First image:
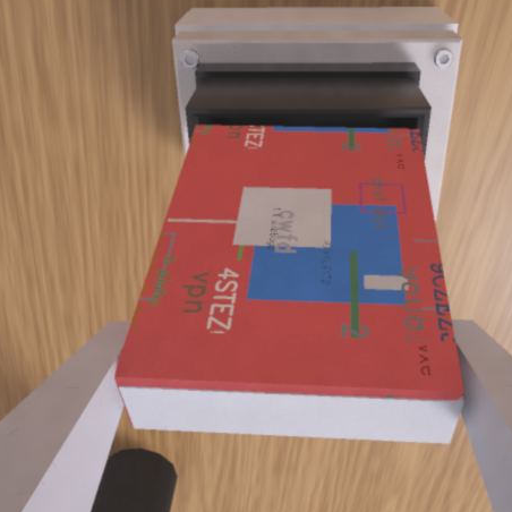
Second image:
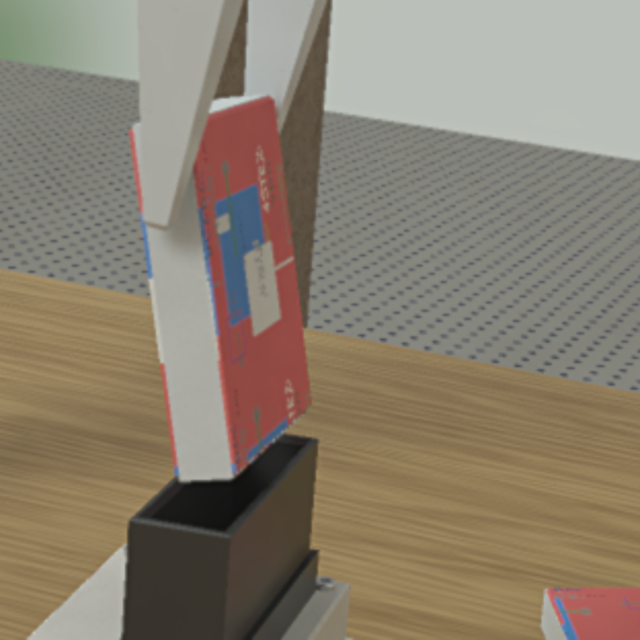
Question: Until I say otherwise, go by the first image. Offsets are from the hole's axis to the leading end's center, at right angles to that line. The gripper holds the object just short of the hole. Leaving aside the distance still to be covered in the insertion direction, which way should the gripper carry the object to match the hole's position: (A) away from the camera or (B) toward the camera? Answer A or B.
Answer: A
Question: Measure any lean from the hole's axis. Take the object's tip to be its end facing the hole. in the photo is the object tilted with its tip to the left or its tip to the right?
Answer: right
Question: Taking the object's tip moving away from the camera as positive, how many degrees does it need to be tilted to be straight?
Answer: 12.4°
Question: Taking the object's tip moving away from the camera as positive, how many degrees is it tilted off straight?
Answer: -12.4°
